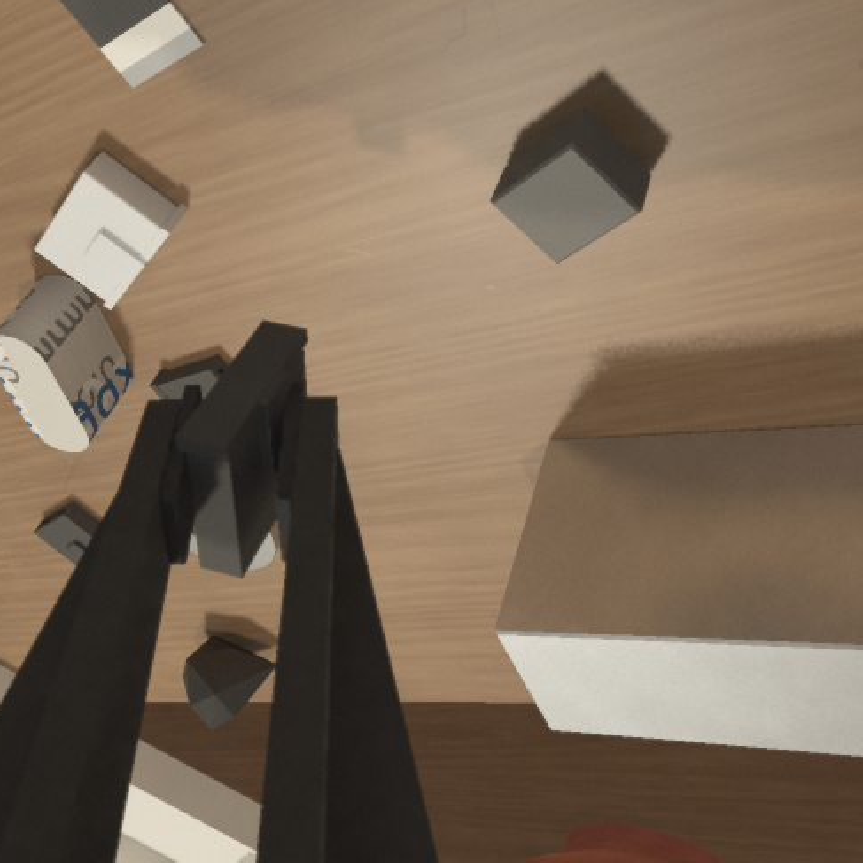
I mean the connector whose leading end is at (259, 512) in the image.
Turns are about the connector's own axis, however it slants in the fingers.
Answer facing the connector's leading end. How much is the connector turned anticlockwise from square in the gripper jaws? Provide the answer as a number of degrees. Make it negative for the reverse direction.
20
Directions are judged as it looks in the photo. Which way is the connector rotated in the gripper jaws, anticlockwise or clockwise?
Clockwise
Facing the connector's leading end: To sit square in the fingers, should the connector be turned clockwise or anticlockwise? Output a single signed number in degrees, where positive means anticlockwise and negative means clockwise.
-20
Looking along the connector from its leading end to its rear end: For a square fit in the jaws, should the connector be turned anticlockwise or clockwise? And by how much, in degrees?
20° clockwise
